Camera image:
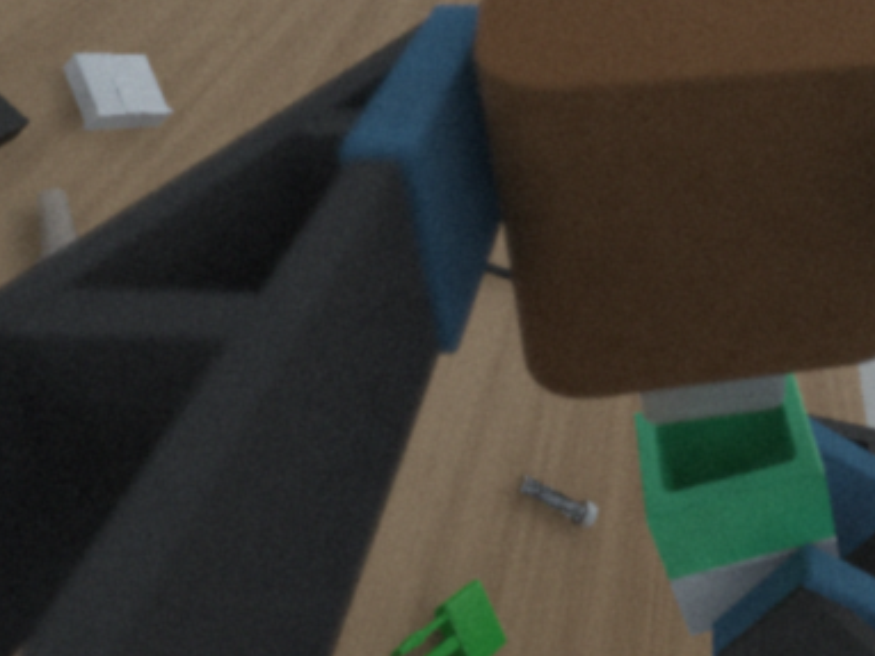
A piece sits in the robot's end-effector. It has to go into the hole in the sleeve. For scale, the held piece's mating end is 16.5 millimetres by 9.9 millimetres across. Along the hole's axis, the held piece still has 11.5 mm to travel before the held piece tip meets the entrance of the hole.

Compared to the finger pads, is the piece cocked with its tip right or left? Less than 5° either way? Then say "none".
none
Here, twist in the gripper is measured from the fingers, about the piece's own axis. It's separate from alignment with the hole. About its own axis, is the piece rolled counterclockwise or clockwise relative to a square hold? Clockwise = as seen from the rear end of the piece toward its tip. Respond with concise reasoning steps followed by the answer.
Across its tip, its midline runs from (642, 390) to (772, 374)
Square in the fingers, that would run from (642, 380) to (774, 384)
So it's rolled about 11° counterclockwise
=> counterclockwise
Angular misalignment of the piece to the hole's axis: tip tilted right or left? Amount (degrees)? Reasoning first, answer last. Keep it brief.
Tip at (708, 382)
50 mm back along its center line: (720, 12)
If it were straight, that would be at (610, 18)
The difference has a component of 106.6 px right
At about 11.58 px/mm, that's 106.6 / 11.58 = 9.2 mm
Its rear end leans asin(9.2 / 50) = 11° that way, so its tip points left
=> 11° left
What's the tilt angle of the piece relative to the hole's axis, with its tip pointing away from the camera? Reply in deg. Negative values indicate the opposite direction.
3
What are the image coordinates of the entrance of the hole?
(723, 440)
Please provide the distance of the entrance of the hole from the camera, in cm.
11.8 cm
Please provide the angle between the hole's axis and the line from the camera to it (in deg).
35
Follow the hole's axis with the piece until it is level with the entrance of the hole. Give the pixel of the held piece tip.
(723, 439)
